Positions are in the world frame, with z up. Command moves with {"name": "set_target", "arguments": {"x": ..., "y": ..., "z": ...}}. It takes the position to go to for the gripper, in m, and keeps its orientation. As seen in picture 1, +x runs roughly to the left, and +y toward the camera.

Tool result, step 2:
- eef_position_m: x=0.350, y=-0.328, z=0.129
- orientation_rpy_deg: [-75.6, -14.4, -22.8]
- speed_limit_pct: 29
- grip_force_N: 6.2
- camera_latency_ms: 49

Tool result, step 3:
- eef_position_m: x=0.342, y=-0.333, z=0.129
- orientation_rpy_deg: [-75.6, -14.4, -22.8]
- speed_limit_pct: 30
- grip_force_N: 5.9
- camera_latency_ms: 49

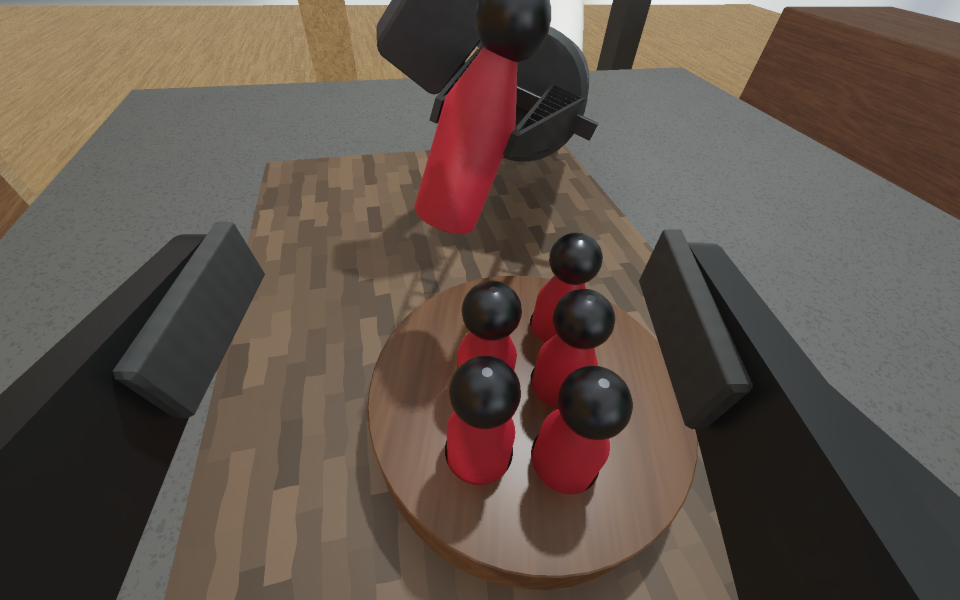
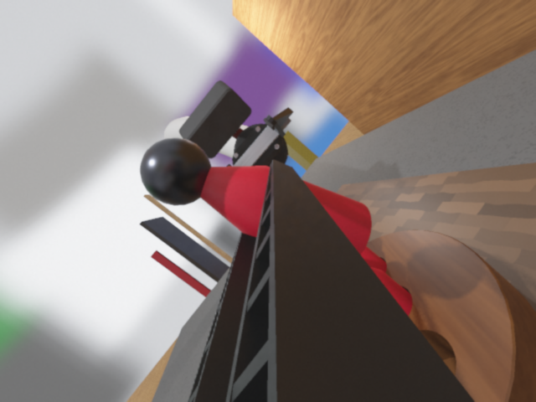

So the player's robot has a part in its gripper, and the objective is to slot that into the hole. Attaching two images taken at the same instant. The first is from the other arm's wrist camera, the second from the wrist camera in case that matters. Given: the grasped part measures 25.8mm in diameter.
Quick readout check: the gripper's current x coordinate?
0.342 m
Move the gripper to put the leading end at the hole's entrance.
{"name": "set_target", "arguments": {"x": 0.320, "y": -0.333, "z": 0.064}}
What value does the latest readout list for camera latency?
49 ms
